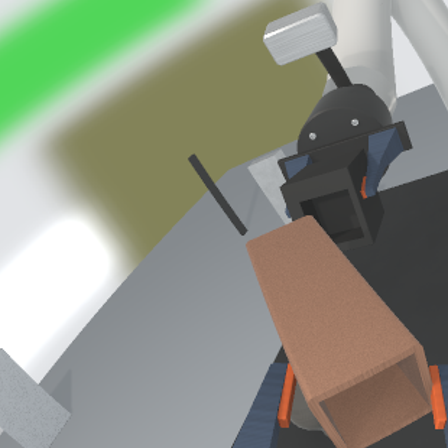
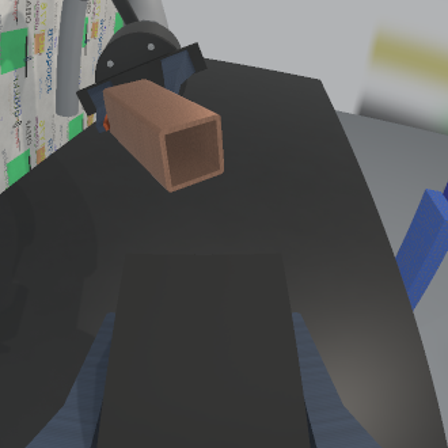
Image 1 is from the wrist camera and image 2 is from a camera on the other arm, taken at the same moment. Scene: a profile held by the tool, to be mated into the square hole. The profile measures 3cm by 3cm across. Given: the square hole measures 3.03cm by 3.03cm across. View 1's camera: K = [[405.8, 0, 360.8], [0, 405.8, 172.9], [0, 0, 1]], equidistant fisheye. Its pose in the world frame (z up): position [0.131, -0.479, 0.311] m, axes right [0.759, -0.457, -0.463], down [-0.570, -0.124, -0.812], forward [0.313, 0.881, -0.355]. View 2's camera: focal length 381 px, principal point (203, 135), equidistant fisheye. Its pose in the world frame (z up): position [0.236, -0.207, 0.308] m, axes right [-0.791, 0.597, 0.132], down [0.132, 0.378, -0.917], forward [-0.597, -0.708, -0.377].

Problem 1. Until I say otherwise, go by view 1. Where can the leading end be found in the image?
(290, 257)

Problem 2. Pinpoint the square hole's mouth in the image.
(331, 219)

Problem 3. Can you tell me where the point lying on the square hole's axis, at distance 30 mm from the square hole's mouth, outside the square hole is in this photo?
(318, 240)

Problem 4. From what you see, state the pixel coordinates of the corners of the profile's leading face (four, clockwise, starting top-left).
(244, 243), (311, 213), (333, 270), (271, 299)

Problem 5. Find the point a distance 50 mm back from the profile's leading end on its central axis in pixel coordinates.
(331, 328)

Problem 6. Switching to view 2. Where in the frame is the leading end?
(193, 153)

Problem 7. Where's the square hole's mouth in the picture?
(196, 302)

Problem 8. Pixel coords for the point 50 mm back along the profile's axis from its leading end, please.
(150, 122)

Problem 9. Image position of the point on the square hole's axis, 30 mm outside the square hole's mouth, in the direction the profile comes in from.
(197, 234)

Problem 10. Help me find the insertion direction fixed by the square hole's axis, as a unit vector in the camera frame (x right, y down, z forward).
[0.00, 0.57, -0.82]

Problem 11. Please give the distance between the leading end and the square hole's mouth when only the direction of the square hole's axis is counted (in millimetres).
68.8 mm

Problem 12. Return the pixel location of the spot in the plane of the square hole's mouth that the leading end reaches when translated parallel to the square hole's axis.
(189, 288)

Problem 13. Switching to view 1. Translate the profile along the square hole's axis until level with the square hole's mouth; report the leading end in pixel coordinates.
(329, 205)

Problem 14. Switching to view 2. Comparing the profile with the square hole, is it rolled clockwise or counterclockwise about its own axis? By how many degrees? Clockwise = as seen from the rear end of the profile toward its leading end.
clockwise, 1.9 degrees

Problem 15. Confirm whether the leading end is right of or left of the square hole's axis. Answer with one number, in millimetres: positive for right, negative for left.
-2.1

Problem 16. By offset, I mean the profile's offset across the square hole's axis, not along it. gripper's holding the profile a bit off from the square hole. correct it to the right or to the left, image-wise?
to the right

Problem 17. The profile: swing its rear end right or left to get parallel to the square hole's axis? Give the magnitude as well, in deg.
right, 29.7 degrees

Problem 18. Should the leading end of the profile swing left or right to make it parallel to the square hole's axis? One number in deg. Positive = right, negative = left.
-29.7

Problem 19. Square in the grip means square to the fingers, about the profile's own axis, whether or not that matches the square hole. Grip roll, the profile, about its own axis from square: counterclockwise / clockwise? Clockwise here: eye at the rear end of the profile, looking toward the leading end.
counterclockwise

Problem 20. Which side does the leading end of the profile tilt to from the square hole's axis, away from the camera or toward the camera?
toward

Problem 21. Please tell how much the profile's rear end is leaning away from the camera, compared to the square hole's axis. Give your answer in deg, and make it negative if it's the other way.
15.0

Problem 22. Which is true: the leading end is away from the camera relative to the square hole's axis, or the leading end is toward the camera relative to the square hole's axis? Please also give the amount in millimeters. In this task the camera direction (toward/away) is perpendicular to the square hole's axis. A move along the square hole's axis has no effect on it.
toward, 8.7 mm

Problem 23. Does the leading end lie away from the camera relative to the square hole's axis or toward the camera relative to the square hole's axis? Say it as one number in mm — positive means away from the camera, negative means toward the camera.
-8.7

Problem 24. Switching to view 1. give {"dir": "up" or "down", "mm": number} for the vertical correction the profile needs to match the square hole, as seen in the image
{"dir": "down", "mm": 8.9}
